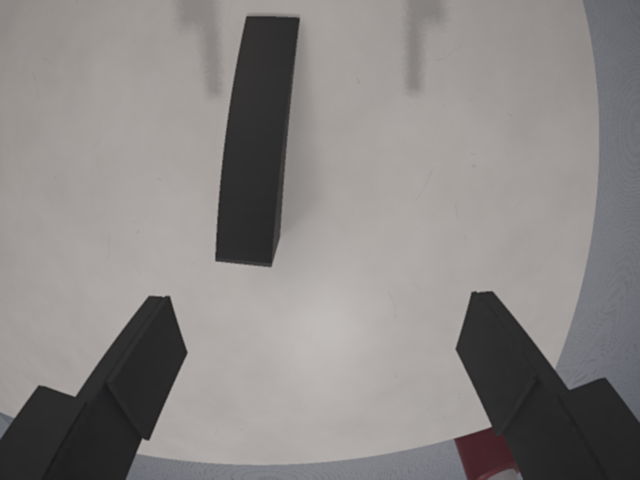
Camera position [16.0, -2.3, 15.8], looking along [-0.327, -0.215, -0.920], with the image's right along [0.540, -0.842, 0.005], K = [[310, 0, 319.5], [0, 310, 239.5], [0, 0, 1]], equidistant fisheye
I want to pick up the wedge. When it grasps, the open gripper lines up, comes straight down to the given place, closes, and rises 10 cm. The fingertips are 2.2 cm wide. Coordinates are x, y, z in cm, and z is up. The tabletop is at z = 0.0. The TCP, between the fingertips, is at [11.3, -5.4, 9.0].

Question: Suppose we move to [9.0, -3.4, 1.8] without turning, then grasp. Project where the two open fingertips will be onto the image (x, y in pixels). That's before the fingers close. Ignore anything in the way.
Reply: [185, 250] and [348, 249]

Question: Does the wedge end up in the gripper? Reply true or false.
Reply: true
